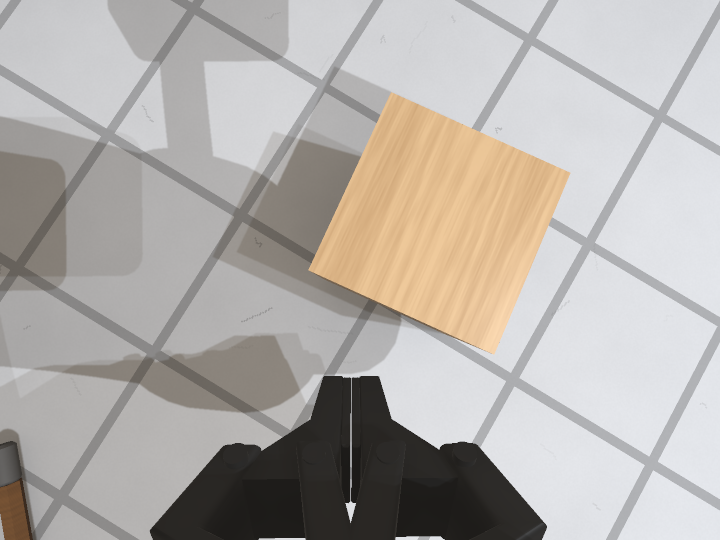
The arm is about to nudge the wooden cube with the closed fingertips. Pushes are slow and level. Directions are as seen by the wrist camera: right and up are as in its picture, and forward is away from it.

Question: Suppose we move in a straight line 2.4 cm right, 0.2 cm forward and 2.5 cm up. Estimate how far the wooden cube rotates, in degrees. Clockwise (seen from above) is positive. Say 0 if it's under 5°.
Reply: -20
